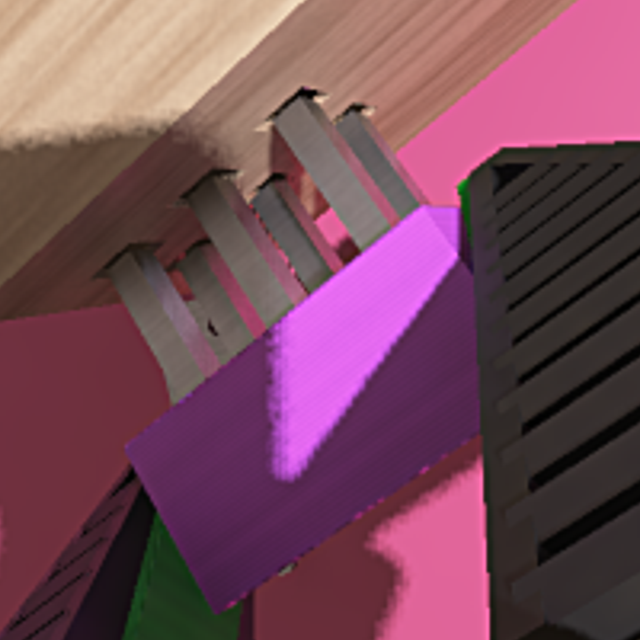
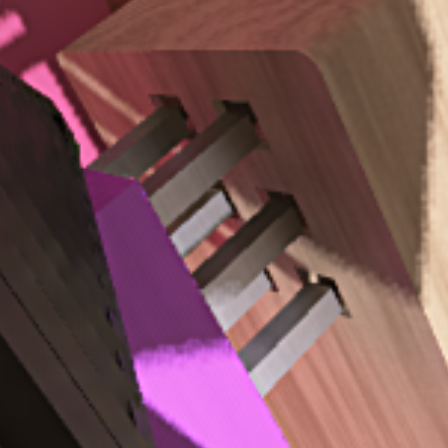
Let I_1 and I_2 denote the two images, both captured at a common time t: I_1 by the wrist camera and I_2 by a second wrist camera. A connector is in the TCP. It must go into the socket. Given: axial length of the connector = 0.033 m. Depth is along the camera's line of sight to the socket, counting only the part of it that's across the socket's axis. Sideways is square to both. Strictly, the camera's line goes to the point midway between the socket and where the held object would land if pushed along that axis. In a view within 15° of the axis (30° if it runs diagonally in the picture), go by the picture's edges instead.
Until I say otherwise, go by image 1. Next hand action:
It's lined up and straight, so push it straight in.

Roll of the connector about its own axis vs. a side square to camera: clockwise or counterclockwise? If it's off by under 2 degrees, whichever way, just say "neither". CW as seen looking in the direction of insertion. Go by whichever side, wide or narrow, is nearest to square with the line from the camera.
Counterclockwise
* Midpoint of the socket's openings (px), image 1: [239, 190]
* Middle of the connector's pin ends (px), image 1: [240, 189]
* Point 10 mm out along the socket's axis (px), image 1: [290, 267]
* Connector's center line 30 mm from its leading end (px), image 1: [402, 437]
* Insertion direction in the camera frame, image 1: [-0.56, -0.78, 0.28]
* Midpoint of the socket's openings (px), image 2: [248, 204]
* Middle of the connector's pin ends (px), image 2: [250, 207]
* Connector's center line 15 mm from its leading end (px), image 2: [159, 291]
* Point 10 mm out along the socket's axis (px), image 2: [189, 258]
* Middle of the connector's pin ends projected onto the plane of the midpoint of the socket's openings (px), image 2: [251, 206]
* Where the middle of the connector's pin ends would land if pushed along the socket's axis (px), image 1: [239, 188]
